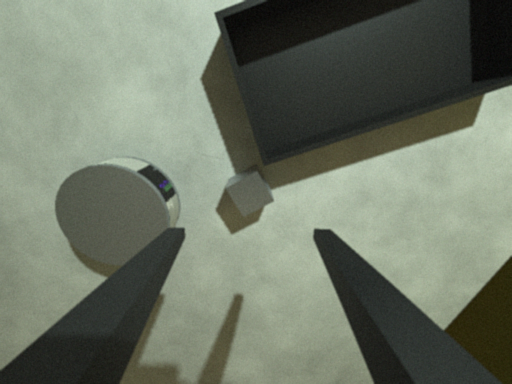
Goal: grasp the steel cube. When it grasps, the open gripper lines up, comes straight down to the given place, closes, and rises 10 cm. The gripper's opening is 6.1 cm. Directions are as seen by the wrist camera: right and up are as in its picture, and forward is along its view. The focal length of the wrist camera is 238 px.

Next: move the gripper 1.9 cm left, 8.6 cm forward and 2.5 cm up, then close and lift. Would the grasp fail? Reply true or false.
true

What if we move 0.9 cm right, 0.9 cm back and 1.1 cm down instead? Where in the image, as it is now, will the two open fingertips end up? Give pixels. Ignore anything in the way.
(198, 260) and (338, 260)

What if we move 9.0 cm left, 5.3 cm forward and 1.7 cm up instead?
(78, 194) and (167, 195)

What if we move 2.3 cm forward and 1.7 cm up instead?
(197, 195) and (303, 196)

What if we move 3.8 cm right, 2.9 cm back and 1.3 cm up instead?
(269, 208) and (440, 209)

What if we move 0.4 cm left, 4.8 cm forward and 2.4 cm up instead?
(201, 184) and (291, 185)

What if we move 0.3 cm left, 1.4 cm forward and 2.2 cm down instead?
(186, 268) and (301, 269)

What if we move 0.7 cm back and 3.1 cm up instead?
(180, 165) and (317, 167)

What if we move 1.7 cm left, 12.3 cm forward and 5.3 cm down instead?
(205, 264) and (266, 264)
